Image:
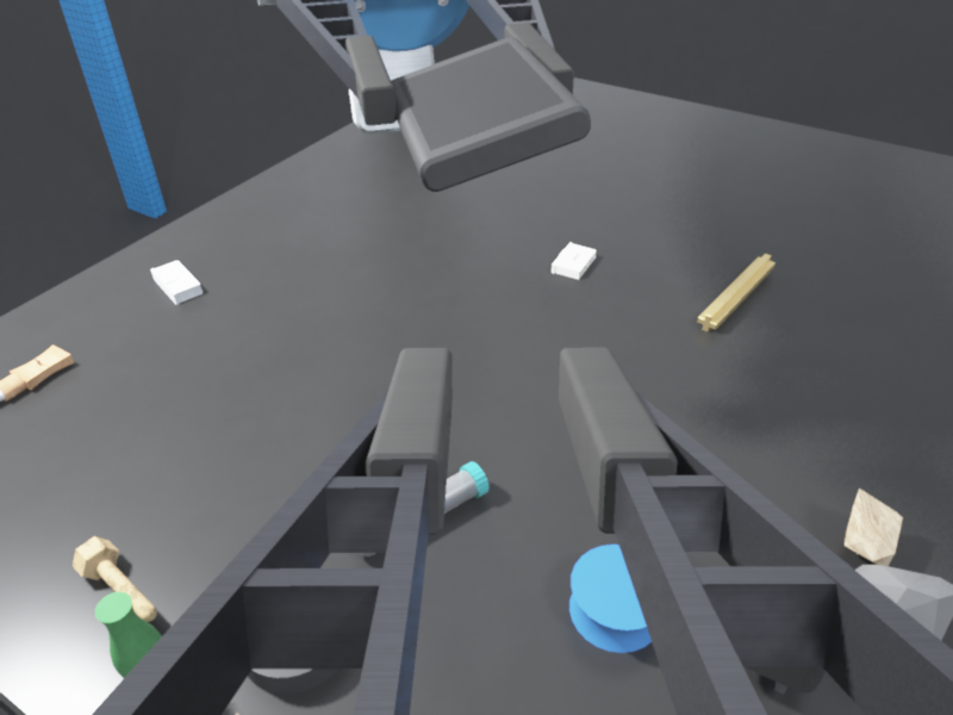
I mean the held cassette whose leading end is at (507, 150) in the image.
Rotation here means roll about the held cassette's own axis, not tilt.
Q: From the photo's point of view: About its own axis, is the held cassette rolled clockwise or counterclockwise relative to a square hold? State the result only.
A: Counterclockwise
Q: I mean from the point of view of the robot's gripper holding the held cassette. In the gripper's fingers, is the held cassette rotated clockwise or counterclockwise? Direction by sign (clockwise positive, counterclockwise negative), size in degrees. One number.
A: 14
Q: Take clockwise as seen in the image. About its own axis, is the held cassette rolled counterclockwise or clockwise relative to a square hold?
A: Counterclockwise
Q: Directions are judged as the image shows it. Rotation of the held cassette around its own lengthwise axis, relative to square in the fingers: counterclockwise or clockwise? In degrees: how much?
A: Counterclockwise, 14°
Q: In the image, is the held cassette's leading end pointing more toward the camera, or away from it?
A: Toward
